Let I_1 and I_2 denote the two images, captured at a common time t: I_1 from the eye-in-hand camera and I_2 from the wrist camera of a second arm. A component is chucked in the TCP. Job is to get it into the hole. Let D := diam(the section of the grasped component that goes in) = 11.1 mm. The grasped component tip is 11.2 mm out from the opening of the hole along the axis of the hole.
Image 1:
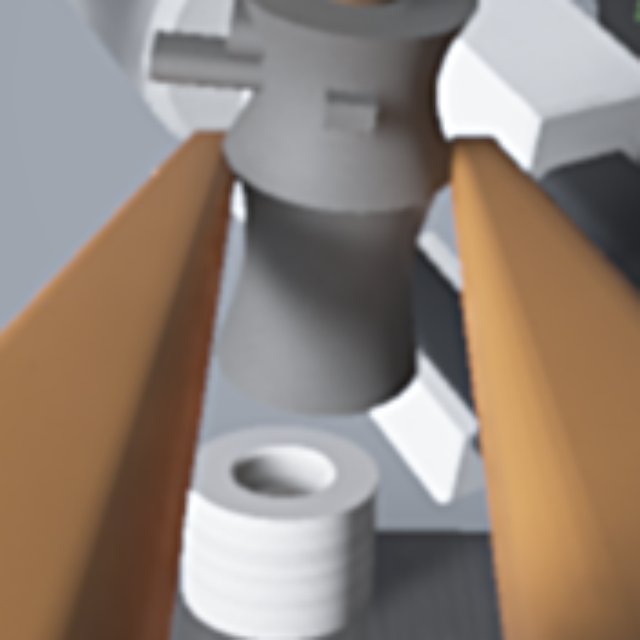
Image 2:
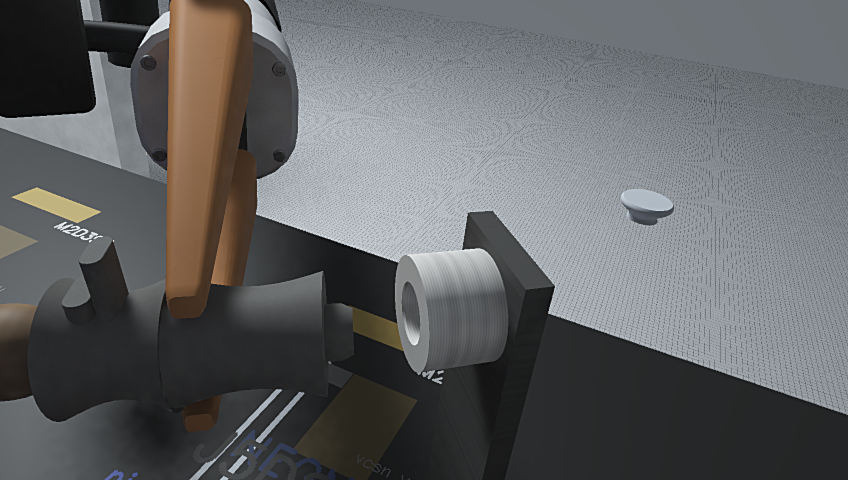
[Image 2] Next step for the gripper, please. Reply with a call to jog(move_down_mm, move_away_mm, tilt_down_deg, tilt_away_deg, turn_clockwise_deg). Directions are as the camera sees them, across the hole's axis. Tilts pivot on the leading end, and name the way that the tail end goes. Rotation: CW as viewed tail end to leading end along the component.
jog(-2.1, -2.9, 4, -10, 0)
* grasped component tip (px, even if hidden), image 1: (313,391)
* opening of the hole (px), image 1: (282,471)
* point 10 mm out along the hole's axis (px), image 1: (284,396)
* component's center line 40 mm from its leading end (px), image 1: (347,90)
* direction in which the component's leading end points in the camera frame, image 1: [-0.11, 0.89, 0.44]
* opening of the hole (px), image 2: (410,313)
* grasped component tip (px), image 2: (353,331)
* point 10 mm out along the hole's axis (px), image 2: (360,319)
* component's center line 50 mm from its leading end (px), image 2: (80,347)
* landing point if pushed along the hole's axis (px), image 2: (407,324)
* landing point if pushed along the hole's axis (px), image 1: (310,475)
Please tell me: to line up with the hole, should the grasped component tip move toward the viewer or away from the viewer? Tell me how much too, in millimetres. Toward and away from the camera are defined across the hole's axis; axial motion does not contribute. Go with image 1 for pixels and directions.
away, 1 mm
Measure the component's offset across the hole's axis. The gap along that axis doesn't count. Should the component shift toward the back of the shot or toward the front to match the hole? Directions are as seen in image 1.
Toward the back
